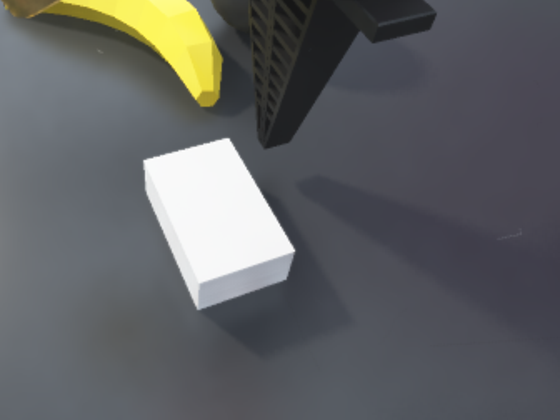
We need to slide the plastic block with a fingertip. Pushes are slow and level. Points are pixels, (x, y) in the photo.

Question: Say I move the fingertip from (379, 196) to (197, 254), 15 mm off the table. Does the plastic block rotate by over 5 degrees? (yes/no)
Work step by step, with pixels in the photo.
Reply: In the photo, it goes mostly left.
The center of mass is at (213, 219). Projected to the push's height, it's at (214, 212).
The push's line passes below the center of mass.
Pushing left, below the center of mass, turns it clockwise.
Answer: yes
